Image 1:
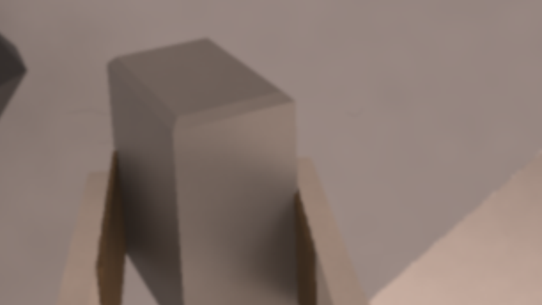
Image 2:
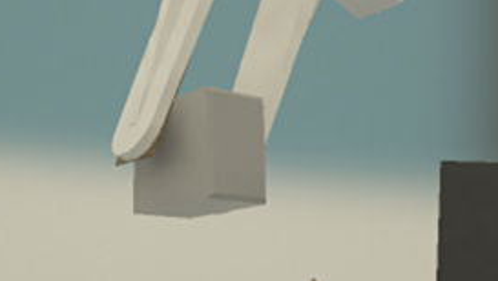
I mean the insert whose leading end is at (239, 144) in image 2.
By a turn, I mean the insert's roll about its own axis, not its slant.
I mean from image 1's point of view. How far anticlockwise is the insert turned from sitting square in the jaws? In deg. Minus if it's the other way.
22
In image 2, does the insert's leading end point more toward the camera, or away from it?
Toward
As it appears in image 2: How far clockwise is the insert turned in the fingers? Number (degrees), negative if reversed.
-22
